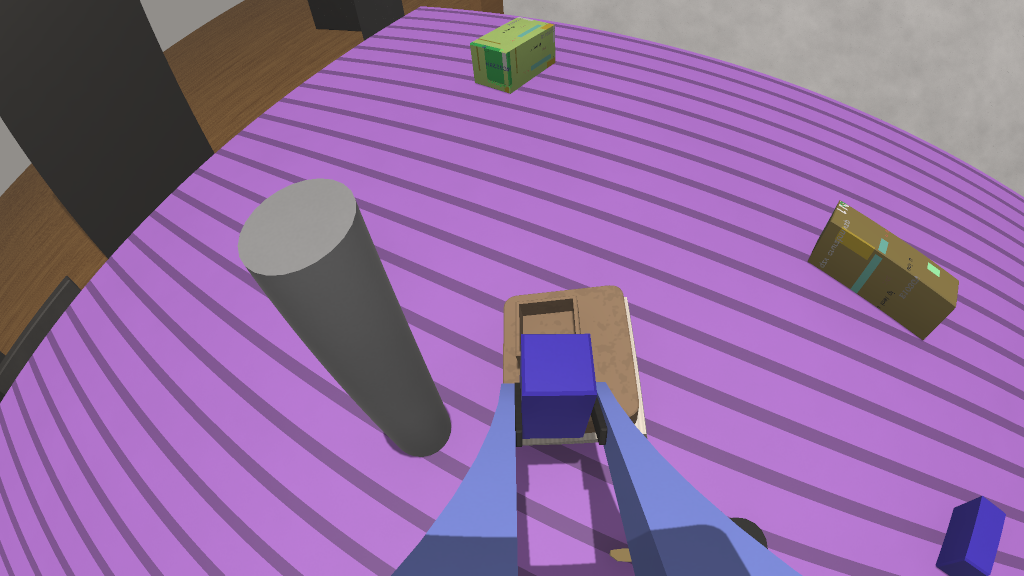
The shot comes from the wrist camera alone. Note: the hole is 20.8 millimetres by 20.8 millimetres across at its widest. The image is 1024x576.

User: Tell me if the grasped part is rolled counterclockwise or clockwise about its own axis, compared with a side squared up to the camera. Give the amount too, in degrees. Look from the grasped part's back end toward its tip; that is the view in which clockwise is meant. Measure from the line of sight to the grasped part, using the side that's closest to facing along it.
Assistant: counterclockwise, 11°
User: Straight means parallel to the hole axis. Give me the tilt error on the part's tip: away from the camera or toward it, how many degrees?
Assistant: Toward the camera, 2°
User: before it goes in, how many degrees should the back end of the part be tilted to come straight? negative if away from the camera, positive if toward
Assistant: +2°
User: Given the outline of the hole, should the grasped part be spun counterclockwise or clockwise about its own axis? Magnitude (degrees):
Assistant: clockwise, 1°
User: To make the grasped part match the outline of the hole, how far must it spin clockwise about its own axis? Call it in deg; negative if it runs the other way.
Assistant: 1
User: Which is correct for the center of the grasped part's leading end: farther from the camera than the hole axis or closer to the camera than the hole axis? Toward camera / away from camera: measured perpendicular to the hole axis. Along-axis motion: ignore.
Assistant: closer
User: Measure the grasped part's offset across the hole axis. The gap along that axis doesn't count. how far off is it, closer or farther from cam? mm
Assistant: closer, 35.3 mm
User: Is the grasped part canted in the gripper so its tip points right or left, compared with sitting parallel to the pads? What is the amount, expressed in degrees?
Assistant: 0°
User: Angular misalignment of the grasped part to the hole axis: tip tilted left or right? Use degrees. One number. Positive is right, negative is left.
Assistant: -12
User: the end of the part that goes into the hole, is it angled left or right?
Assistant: left
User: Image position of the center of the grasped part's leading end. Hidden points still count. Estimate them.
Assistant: [550, 411]
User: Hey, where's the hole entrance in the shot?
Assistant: [546, 324]
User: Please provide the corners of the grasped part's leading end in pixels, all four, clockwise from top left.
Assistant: [522, 387], [575, 387], [579, 436], [522, 437]
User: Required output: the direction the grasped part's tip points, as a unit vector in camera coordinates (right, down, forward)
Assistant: [0.00, 0.66, 0.75]
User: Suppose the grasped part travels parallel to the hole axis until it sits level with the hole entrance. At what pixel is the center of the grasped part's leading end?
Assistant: [551, 415]
